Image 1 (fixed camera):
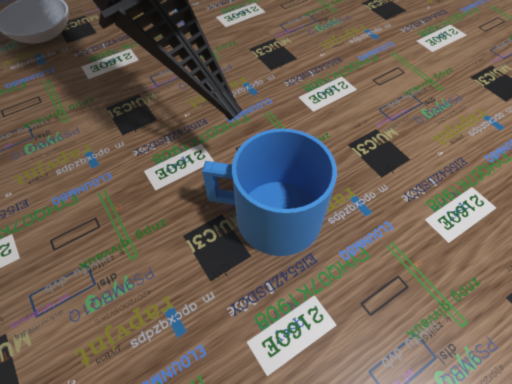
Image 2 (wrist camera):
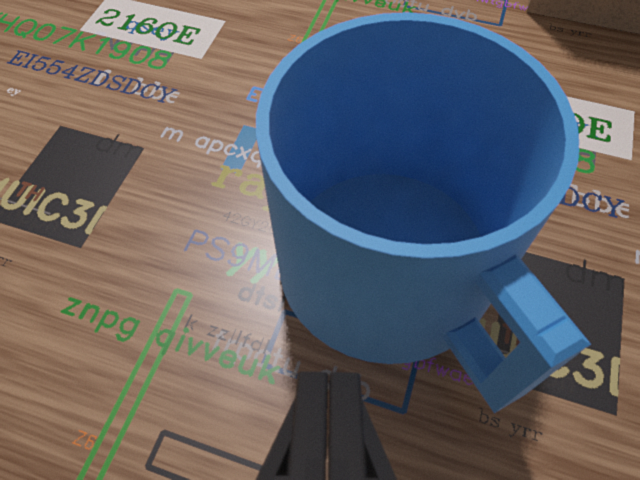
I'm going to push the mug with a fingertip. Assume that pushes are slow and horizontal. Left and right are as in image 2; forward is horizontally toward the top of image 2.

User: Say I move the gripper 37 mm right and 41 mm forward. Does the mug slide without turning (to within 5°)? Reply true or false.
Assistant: false

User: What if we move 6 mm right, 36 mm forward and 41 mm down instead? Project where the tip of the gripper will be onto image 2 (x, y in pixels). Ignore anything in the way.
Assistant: [345, 308]
